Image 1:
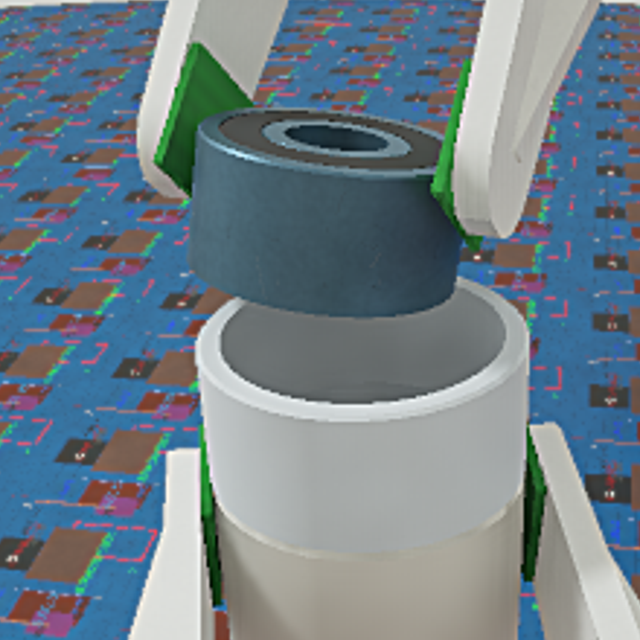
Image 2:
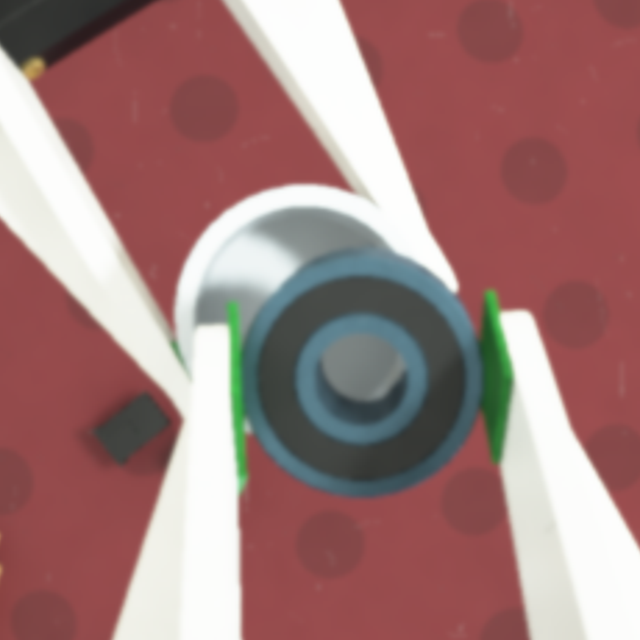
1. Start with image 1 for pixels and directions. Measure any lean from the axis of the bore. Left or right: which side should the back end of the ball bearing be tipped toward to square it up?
Left

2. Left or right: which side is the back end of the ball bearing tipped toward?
Right

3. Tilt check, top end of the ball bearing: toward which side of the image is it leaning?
Right

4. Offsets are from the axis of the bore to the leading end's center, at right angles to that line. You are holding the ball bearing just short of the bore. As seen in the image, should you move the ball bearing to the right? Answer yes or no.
Yes

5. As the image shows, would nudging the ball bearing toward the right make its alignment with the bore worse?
No

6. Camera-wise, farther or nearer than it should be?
Farther

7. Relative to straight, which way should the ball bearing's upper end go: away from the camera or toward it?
Its upper end should go toward the camera.
